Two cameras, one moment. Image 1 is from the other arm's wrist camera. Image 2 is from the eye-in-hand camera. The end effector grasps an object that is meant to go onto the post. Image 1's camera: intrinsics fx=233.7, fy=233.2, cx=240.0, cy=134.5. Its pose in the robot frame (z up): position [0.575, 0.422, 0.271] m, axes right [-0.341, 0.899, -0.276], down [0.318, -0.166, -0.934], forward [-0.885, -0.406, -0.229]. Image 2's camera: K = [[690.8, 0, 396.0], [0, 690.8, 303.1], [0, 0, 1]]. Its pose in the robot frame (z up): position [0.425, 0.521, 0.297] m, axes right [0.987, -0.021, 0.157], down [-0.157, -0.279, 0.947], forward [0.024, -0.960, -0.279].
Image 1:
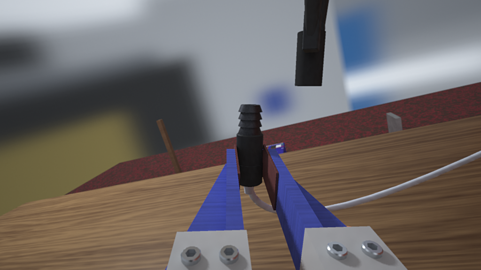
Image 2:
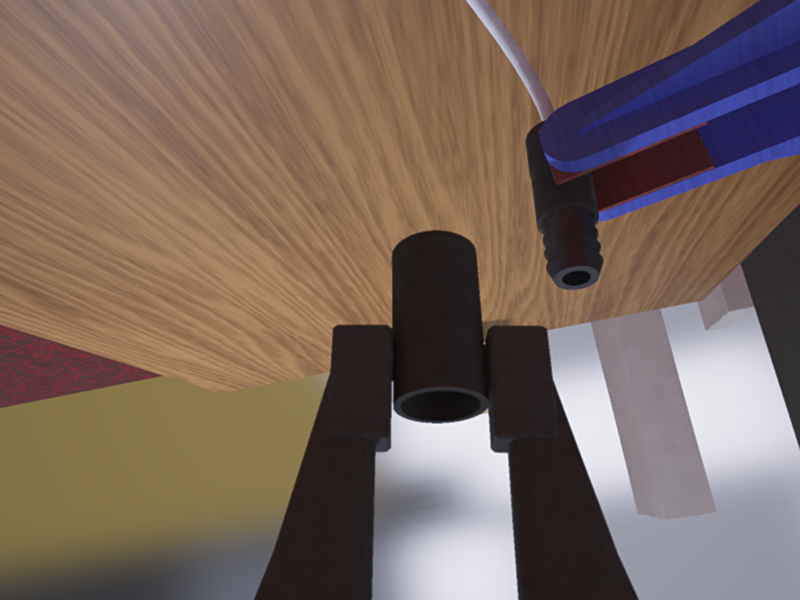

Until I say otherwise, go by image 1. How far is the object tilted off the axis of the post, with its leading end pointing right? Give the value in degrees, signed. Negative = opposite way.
0
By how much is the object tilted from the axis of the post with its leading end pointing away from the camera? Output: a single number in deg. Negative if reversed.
+1
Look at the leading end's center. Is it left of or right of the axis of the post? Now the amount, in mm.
Right, 30 mm
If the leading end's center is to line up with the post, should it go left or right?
Left
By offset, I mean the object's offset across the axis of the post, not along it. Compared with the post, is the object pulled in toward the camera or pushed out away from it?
Pushed out
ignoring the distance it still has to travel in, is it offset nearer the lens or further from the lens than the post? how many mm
further from the lens, 25 mm
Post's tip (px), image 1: (250, 104)
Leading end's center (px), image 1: (308, 86)
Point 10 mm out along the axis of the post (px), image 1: (250, 84)
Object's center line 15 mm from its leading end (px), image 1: (309, 58)
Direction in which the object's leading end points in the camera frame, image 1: [-0.01, 0.98, 0.20]
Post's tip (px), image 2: (576, 278)
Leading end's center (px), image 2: (433, 254)
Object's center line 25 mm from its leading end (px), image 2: (439, 385)
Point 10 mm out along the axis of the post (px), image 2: (582, 319)
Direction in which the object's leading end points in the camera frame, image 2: [-0.01, -0.86, 0.51]
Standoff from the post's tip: 10 mm
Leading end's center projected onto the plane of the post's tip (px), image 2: (432, 210)
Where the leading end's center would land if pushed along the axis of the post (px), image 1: (306, 103)
